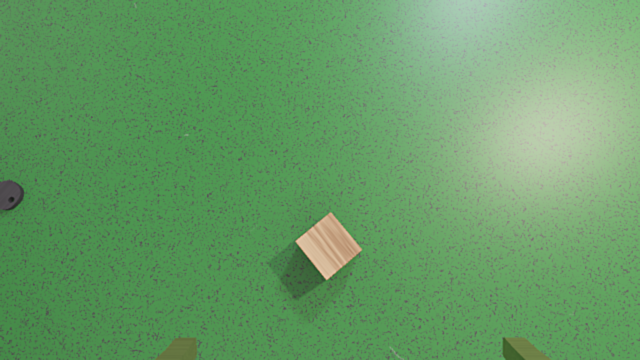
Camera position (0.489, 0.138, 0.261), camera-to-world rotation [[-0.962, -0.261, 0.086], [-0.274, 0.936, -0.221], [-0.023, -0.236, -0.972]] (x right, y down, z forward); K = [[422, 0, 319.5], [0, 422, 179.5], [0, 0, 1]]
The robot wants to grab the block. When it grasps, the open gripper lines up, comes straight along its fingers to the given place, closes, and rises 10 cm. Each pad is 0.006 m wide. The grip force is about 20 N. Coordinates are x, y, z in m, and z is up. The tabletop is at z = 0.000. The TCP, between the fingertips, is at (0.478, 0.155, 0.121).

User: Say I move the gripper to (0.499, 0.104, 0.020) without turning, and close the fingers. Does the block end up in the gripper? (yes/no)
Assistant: no

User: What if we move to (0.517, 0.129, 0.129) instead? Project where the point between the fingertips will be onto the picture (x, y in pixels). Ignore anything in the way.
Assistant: (252, 228)

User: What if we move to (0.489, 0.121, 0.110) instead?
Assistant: (342, 234)
